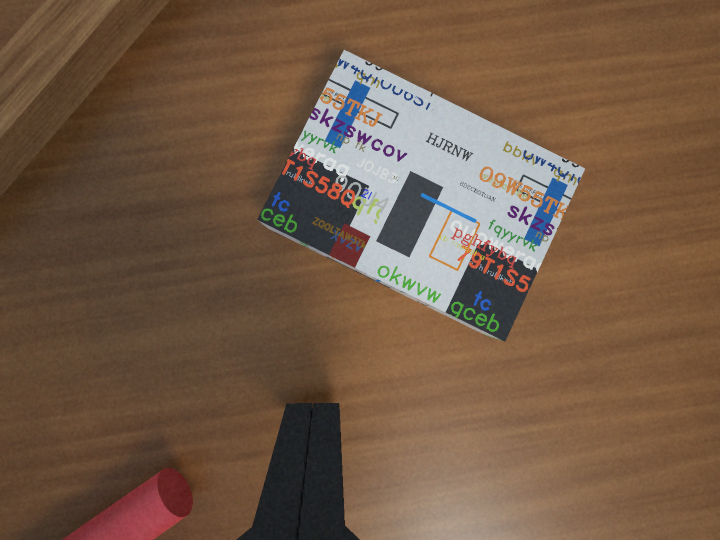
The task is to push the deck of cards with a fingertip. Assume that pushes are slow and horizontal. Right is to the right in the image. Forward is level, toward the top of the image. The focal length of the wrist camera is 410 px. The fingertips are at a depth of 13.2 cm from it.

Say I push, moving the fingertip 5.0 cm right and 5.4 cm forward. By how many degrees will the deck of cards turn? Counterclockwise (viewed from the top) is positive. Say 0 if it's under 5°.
29

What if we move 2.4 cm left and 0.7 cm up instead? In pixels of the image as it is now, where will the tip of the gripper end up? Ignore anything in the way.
[233, 424]

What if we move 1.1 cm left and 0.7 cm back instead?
[279, 439]

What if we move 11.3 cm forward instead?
[315, 75]

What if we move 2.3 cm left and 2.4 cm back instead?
[239, 493]
